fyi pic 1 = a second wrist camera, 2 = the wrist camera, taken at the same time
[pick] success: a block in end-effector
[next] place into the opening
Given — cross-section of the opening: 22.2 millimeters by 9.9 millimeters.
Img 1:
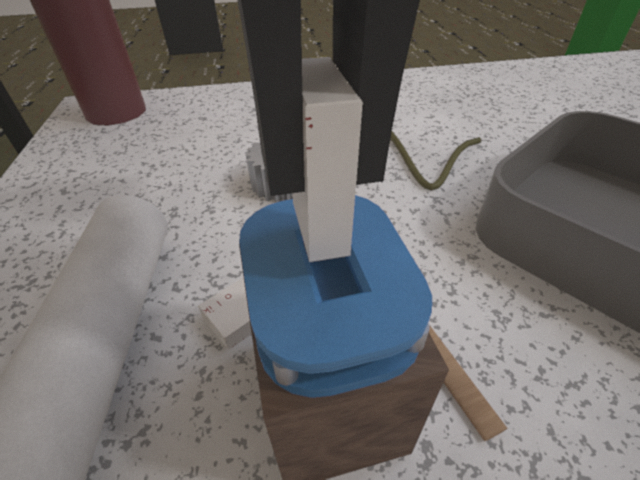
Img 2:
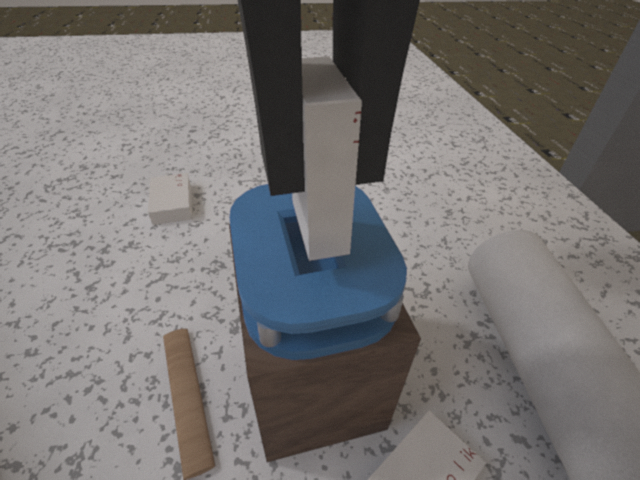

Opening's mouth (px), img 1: [329, 258]
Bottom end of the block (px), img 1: [319, 228]
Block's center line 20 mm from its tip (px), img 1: [319, 154]
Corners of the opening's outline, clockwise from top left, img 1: [300, 232], [336, 225], [363, 288], [321, 297]
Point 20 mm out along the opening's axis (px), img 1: [329, 192]
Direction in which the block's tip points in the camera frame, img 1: [0.00, 0.73, 0.68]
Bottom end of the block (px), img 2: [319, 226]
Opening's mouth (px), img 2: [309, 237]
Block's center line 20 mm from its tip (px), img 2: [319, 153]
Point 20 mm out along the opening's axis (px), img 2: [309, 171]
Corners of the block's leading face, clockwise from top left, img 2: [292, 202], [327, 198], [349, 255], [309, 261]
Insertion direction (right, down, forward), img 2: [-0.02, 0.73, 0.68]
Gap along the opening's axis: 7 mm
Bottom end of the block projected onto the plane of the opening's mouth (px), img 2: [318, 247]
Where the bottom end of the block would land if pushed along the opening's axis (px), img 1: [320, 247]
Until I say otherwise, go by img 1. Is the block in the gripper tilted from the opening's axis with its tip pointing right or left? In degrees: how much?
1.2 degrees left
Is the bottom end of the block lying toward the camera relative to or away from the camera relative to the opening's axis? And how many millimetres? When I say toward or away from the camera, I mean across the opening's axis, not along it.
4 mm away
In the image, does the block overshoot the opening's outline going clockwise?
Yes.
